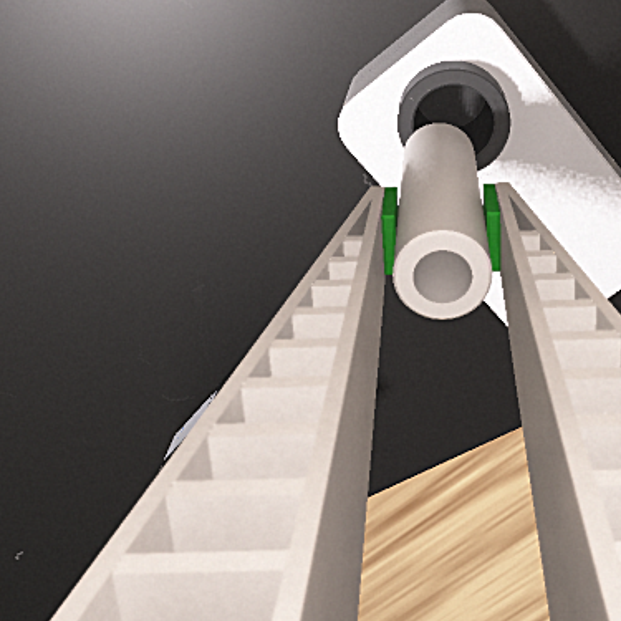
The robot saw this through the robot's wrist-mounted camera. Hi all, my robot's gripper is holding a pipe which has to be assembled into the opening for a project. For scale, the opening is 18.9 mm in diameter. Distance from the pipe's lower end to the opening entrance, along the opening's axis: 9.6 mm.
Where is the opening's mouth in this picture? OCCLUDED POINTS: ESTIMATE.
(453, 124)
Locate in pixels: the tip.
(438, 157)
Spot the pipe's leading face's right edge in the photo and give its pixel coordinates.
(474, 155)
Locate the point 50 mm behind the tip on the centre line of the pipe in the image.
(442, 256)
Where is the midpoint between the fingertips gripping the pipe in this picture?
(440, 212)
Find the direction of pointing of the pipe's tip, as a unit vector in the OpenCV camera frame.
[0.00, -0.33, 0.94]
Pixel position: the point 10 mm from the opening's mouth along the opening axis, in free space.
(455, 138)
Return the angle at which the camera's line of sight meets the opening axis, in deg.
17.6 degrees
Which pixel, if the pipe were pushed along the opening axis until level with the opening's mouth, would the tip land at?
(438, 143)
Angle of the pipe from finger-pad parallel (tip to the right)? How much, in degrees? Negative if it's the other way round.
0.0
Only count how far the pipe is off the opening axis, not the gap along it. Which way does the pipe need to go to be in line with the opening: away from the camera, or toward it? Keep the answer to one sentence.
It needs to go toward the camera.
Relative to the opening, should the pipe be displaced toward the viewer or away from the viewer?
Toward the viewer
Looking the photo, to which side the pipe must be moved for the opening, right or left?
Right
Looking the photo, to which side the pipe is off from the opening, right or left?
Left
